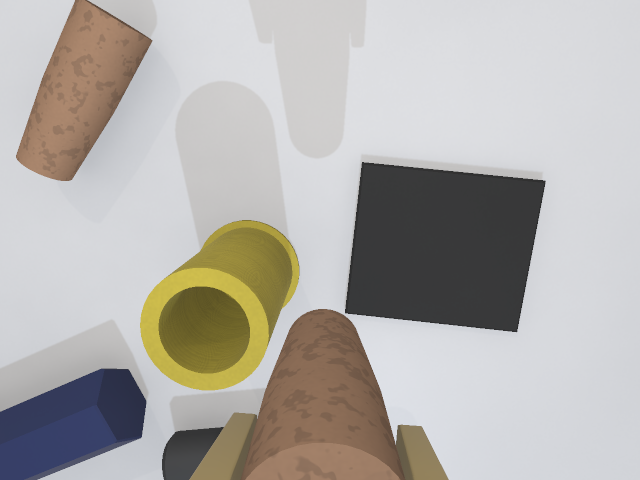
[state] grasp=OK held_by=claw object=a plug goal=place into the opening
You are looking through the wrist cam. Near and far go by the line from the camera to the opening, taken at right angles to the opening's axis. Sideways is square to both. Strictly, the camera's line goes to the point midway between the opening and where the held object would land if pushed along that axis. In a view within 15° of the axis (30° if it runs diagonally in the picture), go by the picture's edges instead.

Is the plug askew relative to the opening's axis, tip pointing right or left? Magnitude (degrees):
3 deg left
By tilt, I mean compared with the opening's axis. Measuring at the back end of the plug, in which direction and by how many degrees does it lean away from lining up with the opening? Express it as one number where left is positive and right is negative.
-3°
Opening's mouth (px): [204, 330]
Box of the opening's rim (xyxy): [158, 286, 249, 373]
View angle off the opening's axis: 28 deg
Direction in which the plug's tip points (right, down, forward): [0.01, -0.20, 0.98]
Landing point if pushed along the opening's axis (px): [323, 338]
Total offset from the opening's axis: 24 mm
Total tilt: 3 deg
